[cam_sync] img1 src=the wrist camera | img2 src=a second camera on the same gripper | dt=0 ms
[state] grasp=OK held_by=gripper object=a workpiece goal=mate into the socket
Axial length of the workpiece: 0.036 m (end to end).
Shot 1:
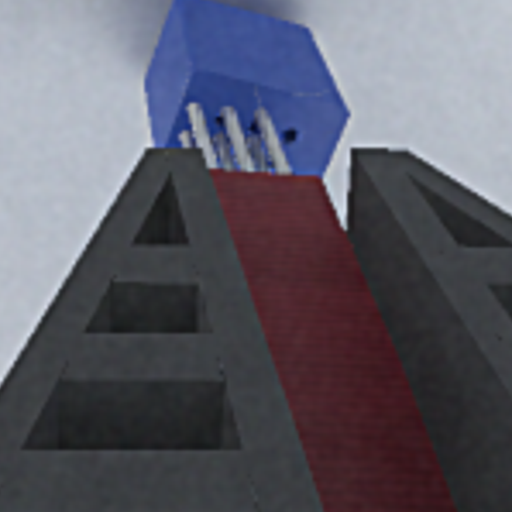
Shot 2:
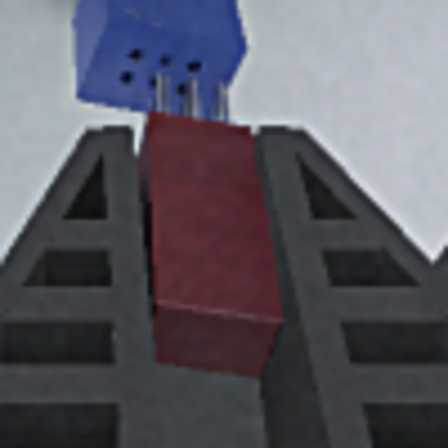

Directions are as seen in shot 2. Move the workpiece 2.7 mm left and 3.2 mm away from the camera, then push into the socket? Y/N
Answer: No. That move goes the wrong way. Swing the workpiece's rear end 3.1° right and 6.9° away from the camera, pivoting on its leading end. Roll it 7.1° clockwise, as seen from its rear end. Shift the workpiece 2.7 mm left and 3.2 mm toward the camera. Then slide it straight in.
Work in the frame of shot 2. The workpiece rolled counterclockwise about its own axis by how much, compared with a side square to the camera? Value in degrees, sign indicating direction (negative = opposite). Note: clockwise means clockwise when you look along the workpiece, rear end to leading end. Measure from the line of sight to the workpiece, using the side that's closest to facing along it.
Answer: -16.3
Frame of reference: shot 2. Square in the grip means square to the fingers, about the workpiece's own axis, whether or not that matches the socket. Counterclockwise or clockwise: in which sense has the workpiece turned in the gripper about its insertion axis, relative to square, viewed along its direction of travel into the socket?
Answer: Clockwise
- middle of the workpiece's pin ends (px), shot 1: [223, 124]
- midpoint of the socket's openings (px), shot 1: [252, 142]
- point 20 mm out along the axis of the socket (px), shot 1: [306, 321]
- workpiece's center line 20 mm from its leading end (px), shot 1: [287, 321]
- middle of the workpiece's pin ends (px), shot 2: [187, 94]
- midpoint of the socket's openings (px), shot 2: [161, 73]
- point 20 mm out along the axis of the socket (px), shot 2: [181, 207]
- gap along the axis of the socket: 0.7 mm
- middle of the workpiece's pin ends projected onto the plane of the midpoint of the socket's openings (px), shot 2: [187, 89]
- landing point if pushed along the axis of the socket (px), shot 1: [222, 119]
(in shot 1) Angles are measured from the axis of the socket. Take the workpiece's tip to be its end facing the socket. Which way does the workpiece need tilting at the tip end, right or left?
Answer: Right
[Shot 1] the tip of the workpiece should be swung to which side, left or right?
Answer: right
